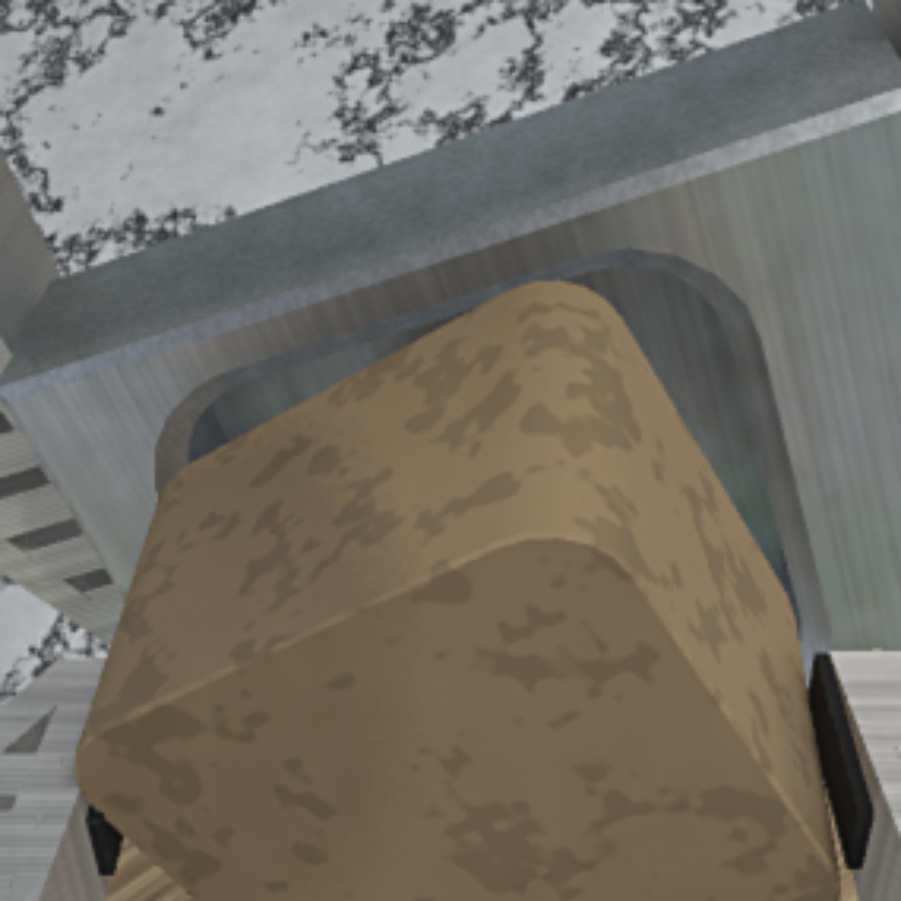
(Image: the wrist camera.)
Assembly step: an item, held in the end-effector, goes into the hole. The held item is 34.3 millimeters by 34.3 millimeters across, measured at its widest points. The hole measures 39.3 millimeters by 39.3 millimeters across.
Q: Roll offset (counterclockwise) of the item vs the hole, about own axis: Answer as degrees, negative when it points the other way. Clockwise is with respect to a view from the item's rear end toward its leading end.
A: +12

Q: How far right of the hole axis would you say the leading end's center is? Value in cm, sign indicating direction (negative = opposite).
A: -0.17

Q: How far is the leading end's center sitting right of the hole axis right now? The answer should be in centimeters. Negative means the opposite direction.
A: -0.17

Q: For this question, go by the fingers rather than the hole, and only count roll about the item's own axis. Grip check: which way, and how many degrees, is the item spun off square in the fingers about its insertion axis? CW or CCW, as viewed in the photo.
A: CCW 31°

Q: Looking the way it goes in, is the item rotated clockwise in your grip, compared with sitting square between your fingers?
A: No

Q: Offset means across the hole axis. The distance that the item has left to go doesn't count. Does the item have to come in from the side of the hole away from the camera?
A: No

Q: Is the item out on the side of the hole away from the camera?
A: No

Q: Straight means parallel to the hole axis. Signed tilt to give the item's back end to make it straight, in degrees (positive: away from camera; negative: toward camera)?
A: -2°

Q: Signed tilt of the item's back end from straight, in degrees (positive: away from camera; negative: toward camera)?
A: +2°

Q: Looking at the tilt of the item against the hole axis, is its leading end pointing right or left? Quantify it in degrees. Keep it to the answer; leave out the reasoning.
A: 1° right

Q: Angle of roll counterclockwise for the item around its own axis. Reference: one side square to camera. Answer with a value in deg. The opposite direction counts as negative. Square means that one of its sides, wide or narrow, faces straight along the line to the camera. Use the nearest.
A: +34

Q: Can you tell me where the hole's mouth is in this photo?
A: (506, 573)

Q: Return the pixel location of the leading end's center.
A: (482, 571)

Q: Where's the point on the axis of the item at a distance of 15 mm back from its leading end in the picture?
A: (473, 722)

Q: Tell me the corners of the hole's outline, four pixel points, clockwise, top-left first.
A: (145, 426), (705, 249), (822, 702), (359, 813)

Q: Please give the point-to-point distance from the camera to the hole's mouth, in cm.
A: 11.2 cm

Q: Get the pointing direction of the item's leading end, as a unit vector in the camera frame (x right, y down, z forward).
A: [0.05, -0.69, 0.72]

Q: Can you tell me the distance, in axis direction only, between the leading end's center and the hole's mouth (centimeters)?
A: 0.65

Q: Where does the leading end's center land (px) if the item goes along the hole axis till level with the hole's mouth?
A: (483, 518)
